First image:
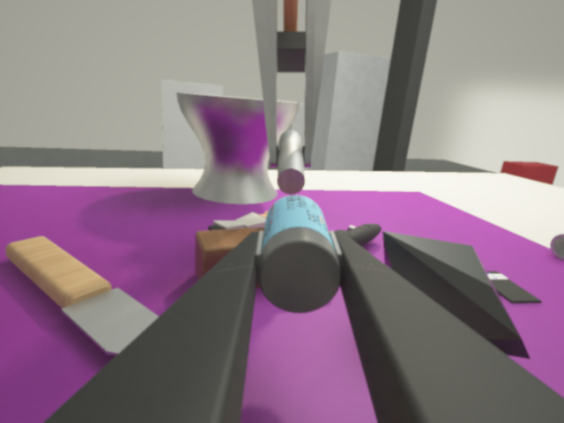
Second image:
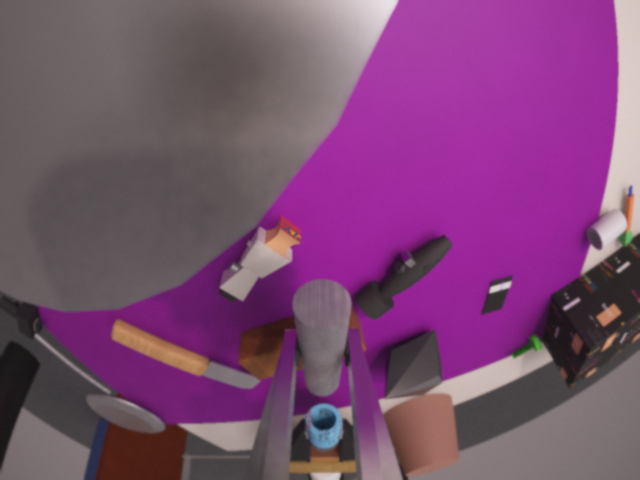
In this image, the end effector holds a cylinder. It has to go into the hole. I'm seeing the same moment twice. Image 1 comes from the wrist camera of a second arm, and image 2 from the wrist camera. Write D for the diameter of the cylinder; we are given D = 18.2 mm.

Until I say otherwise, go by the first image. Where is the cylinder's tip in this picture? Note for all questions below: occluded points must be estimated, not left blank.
(291, 181)
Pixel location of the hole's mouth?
(294, 222)
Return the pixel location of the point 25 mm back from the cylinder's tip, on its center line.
(290, 166)
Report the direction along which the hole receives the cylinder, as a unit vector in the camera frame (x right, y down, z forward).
[0.00, 0.33, -0.95]
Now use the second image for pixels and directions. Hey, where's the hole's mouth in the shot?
(323, 419)
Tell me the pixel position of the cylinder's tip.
(322, 380)
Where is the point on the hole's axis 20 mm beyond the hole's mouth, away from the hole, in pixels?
(323, 409)
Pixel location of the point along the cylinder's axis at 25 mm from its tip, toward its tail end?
(322, 365)
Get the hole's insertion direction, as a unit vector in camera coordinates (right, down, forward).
[0.02, 0.81, 0.59]
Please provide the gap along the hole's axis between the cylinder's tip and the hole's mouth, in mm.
68
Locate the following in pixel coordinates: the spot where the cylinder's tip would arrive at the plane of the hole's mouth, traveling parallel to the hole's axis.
(323, 421)
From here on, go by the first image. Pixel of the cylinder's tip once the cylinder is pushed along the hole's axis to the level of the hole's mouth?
(294, 218)
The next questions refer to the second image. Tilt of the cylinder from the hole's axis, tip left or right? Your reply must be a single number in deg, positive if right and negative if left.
0
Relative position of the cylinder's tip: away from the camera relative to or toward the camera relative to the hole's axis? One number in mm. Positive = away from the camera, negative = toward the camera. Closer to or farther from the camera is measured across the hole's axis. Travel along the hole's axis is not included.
-2
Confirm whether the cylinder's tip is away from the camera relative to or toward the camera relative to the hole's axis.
toward
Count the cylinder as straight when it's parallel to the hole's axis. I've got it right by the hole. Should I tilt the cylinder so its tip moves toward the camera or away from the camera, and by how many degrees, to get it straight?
Tip toward the camera, 11°
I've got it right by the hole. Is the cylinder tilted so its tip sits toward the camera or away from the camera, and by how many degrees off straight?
Tip away from the camera, 11°
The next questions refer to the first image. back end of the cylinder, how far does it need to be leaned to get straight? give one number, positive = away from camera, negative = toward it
+10°
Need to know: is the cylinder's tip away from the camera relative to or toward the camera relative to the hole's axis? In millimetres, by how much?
2 mm toward
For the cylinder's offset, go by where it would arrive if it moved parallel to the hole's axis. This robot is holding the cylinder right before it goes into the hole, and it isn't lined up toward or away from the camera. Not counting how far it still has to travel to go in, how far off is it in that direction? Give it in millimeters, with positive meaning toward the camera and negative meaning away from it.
+2 mm
